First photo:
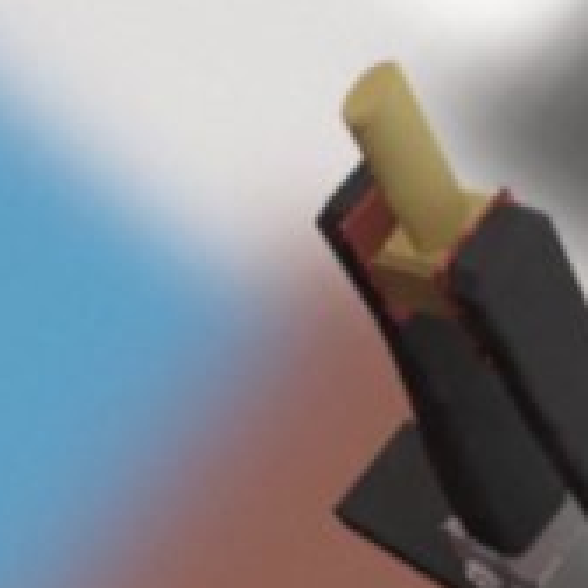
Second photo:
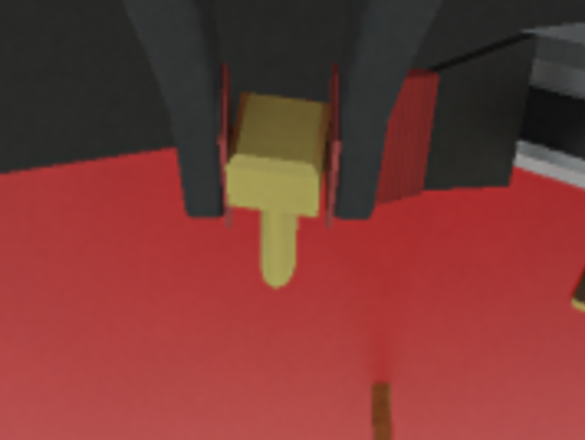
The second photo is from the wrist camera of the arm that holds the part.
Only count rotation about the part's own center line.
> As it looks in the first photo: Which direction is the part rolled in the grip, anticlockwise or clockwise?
Anticlockwise
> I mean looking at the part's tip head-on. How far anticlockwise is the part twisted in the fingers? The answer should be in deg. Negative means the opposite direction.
9
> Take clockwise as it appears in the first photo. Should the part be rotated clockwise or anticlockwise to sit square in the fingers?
Clockwise
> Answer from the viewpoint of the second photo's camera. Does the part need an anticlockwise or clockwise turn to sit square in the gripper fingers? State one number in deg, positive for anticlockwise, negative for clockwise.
9
